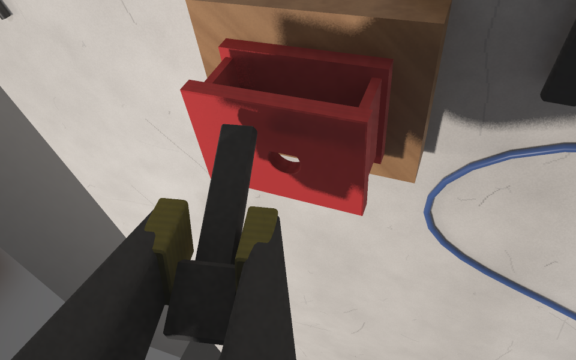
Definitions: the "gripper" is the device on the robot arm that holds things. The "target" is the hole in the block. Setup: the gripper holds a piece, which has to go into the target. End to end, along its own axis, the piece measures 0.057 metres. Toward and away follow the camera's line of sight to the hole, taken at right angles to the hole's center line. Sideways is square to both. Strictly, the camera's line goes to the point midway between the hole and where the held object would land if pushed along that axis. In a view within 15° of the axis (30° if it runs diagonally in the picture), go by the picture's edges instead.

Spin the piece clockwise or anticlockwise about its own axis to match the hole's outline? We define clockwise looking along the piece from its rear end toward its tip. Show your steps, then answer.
Across its tip, its midline runs from (221, 128) to (257, 131)
Matched to the hole, that would run from (222, 129) to (257, 129)
So it's rolled about 8° clockwise
Answer: Anticlockwise
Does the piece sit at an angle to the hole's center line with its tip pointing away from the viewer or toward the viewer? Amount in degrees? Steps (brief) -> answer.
If it were straight, the piece would be seen about 51° from end-on
It's seen about 62° from end-on
Its rear end leans 62 - 51 = 11° away from the viewer, so its tip points toward the viewer
Answer: 11° toward
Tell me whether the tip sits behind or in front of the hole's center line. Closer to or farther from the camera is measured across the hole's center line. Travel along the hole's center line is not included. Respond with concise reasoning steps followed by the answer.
Tip at (239, 129), hole at (284, 161)
Gap along the axis ≈ 5.8 mm
Pushed straight in, it lands at (248, 117)
Its miss has a component of 19.0 px toward the viewer
Scale that way ≈ 2.11 px/mm
Offset = 19.0 / 2.11 = 9.0 mm
Answer: In front
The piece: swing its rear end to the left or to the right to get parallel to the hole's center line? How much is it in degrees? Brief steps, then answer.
Tip at (239, 129)
50 mm back along its center line: (207, 310)
If it were straight, that would be at (138, 277)
The difference has a component of 76.5 px to the right
At about 4.37 px/mm, that's 76.5 / 4.37 = 17.5 mm
Its rear end leans asin(17.5 / 50) = 20° that way, so its tip points to the left
Answer: 20° left
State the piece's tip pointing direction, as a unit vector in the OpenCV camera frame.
[0.11, -0.92, 0.37]
